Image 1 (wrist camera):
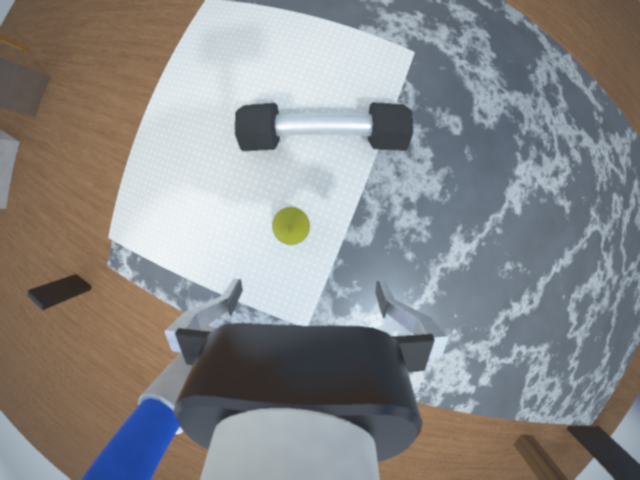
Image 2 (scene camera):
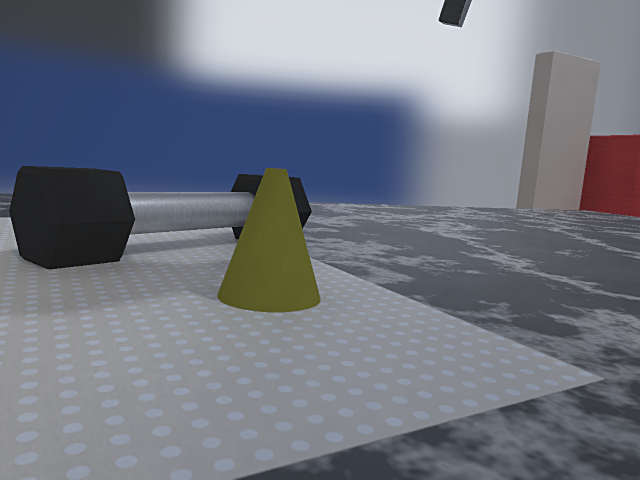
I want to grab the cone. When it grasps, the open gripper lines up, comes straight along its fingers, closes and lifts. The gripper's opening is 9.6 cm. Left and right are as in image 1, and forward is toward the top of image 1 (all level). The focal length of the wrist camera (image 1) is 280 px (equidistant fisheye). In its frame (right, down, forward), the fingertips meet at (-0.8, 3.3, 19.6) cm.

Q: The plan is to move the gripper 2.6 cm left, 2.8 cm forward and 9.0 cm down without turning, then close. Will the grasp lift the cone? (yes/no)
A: yes

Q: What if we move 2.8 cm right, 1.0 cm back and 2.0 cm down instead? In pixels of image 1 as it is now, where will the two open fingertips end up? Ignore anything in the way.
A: (284, 290) and (405, 290)

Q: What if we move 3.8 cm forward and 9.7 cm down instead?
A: (266, 223) and (359, 223)

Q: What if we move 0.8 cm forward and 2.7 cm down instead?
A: (251, 266) and (369, 267)

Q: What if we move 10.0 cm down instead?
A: (268, 258) and (358, 259)
